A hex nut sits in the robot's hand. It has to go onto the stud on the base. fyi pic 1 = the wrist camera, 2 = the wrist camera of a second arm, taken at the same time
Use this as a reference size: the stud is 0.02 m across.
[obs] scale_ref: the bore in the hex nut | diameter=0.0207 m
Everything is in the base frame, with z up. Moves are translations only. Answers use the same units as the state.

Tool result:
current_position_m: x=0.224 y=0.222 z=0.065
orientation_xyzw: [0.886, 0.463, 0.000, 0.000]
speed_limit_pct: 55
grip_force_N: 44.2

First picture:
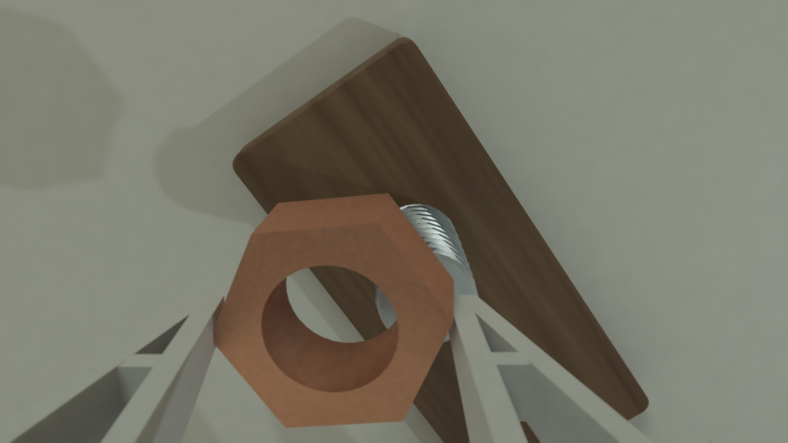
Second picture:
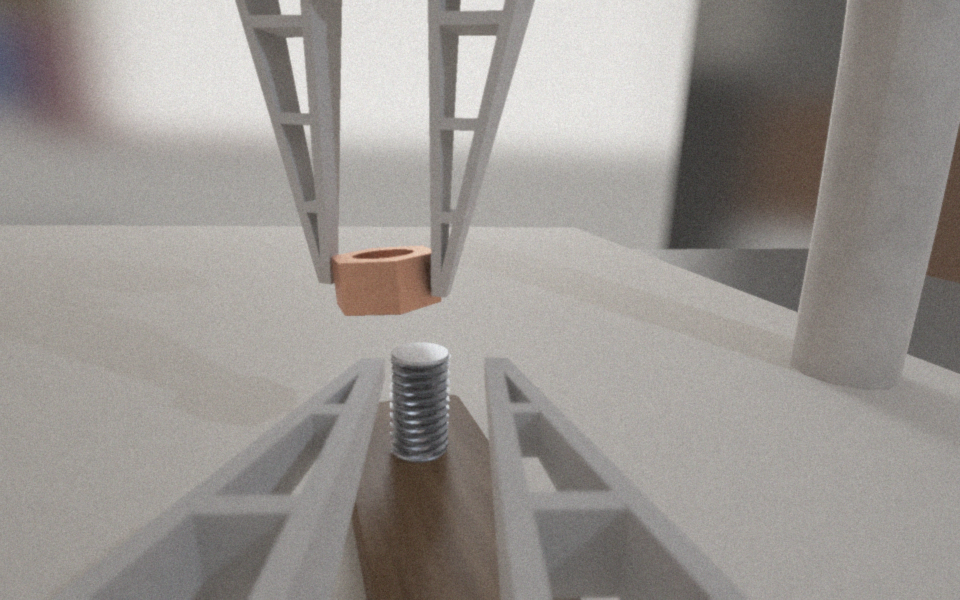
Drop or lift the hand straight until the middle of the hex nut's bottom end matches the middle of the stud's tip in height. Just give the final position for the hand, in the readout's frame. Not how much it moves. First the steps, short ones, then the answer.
Now at x=0.224 y=0.222 z=0.065
Move by x=0.000 y=0.000 z=-0.013
x: 0.224 + 0.000 = 0.224
y: 0.222 + 0.000 = 0.222
z: 0.065 - 0.013 = 0.052
=> x=0.224 y=0.222 z=0.052
